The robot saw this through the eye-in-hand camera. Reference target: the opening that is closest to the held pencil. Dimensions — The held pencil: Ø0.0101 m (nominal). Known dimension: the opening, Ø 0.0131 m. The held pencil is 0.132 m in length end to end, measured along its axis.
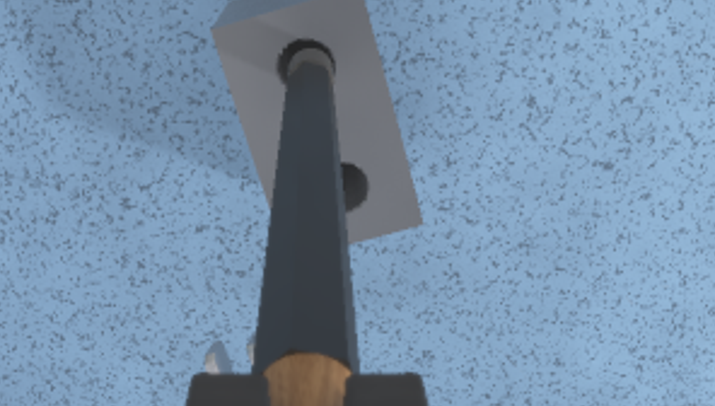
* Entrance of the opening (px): (305, 67)
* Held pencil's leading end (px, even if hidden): (310, 68)
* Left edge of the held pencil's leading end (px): (293, 68)
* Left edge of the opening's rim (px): (277, 67)
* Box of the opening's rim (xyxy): [277, 39, 333, 94]
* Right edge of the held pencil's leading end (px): (328, 68)
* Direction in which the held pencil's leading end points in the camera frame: [0.01, -0.32, 0.95]
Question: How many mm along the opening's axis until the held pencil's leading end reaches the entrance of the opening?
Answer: Hard to tell from nearly end-on: about 0 to 12 mm. A look from the side would settle it.
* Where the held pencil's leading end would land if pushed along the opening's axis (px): (310, 67)
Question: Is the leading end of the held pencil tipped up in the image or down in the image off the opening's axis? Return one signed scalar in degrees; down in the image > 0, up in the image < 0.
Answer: 0.0
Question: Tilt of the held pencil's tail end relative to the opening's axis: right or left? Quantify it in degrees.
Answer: Left, 0.4°
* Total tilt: 0.4°
